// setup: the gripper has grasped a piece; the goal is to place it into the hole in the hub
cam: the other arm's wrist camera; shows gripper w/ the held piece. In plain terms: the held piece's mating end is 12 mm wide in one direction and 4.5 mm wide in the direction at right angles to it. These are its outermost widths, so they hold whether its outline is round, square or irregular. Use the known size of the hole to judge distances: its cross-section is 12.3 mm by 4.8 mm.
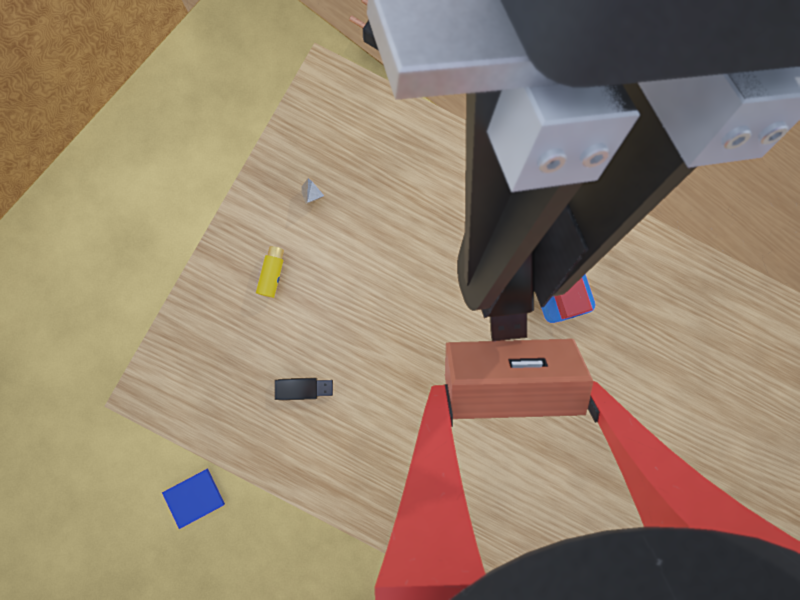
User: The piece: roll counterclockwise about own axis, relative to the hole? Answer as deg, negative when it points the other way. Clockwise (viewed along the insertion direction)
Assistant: -2
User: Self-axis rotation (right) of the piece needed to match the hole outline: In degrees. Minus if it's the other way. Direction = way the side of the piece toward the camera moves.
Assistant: 2
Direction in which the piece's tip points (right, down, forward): [0.14, 0.80, 0.58]
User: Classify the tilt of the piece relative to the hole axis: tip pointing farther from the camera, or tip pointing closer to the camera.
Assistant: Farther
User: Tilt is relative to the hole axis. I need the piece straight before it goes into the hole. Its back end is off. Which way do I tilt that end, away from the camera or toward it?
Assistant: Away from the camera.
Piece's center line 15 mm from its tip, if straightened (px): [512, 299]
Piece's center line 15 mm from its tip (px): [507, 300]
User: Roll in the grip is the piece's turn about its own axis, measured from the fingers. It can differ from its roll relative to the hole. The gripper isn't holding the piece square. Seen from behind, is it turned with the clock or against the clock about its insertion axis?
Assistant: It's turned with the clock.
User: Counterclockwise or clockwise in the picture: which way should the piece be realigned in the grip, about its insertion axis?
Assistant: counterclockwise
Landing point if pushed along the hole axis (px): [508, 339]
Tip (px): [508, 336]
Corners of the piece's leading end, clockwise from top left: [490, 333], [525, 330], [527, 338], [491, 342]
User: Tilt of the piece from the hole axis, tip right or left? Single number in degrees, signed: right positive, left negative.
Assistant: 6
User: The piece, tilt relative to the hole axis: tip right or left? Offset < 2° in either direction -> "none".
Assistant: Right
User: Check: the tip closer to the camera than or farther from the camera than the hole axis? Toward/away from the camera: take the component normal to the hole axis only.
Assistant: Farther
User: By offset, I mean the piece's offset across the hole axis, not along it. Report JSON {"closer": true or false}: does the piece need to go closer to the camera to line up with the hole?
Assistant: {"closer": true}
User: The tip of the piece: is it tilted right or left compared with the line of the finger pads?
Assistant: Right
